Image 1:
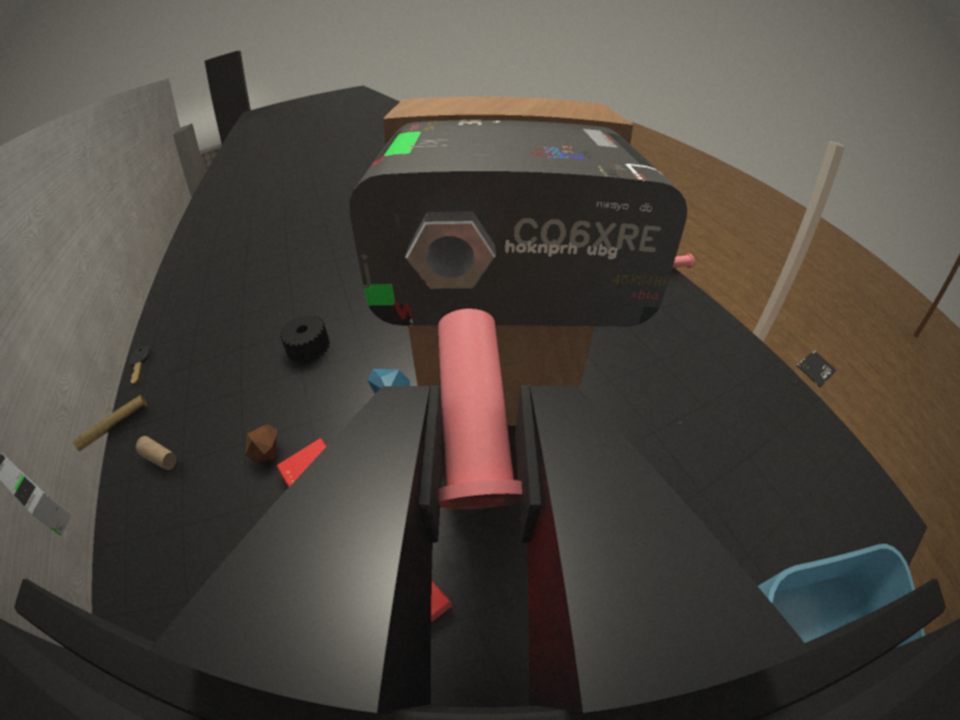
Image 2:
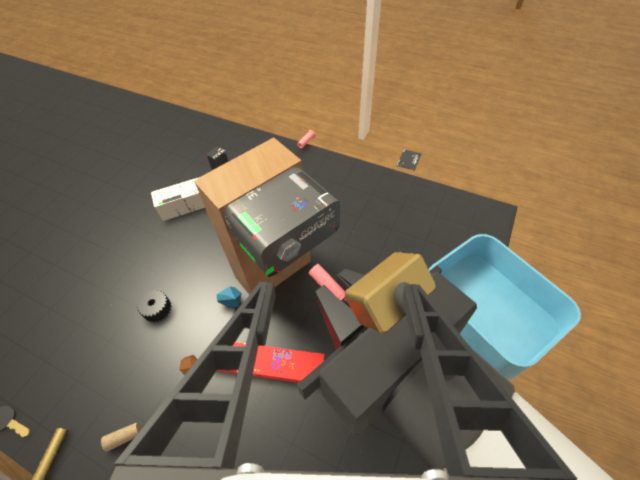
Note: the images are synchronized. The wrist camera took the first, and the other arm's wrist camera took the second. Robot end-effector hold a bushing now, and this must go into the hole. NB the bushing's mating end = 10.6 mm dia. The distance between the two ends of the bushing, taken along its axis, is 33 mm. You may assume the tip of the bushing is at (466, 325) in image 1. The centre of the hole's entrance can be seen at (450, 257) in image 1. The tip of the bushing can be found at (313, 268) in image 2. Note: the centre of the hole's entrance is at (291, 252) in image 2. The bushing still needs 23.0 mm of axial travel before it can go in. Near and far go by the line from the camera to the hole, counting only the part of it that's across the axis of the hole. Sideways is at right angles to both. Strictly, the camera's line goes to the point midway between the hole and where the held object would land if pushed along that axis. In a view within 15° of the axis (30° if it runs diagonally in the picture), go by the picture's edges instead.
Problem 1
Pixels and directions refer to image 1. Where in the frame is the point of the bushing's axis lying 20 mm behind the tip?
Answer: (475, 426)
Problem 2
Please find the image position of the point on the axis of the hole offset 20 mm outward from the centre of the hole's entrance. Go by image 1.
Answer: (444, 310)
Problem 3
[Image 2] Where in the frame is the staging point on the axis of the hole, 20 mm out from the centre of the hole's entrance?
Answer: (306, 268)
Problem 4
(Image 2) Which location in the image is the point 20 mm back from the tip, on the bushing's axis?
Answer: (331, 287)
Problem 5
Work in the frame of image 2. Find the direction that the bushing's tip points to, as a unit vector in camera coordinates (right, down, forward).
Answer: [-0.69, -0.70, 0.18]
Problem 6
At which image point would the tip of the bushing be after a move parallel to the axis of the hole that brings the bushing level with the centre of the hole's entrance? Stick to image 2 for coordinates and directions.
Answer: (295, 250)
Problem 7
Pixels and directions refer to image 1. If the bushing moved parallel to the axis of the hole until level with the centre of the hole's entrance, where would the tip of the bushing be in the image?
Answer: (469, 261)
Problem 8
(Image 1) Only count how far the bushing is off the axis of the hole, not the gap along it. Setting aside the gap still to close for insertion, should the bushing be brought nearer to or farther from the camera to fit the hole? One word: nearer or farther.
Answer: nearer
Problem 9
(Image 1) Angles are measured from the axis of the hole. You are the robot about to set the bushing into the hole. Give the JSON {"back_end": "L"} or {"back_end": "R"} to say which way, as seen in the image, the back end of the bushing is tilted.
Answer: {"back_end": "R"}
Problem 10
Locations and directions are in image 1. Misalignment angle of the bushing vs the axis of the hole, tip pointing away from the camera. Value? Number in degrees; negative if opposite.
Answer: -16
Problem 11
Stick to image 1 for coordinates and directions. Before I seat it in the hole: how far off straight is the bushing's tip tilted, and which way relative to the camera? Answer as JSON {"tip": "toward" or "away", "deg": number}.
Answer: {"tip": "toward", "deg": 16}
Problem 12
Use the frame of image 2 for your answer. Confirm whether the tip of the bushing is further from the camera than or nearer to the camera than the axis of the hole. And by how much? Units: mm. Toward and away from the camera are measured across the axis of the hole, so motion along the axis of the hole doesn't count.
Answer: 2 mm further
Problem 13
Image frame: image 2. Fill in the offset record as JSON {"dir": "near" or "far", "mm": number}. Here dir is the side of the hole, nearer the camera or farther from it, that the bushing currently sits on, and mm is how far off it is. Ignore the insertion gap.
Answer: {"dir": "far", "mm": 2}
